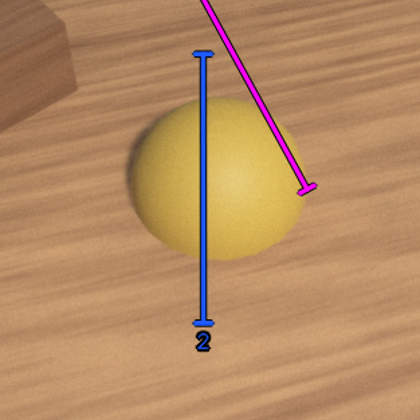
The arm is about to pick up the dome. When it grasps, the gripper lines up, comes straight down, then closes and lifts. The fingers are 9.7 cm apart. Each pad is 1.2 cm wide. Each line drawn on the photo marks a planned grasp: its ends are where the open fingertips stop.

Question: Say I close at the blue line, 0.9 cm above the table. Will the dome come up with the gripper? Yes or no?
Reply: Yes
